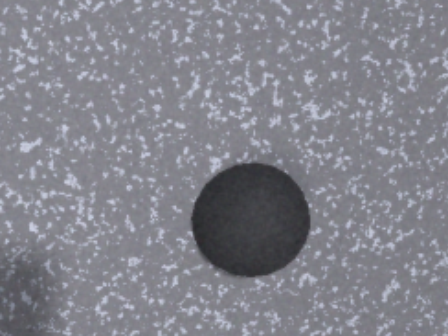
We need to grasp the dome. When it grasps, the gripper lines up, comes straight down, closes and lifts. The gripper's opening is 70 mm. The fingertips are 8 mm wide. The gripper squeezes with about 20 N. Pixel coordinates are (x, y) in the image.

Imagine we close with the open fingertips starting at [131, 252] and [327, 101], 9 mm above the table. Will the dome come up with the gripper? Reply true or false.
false
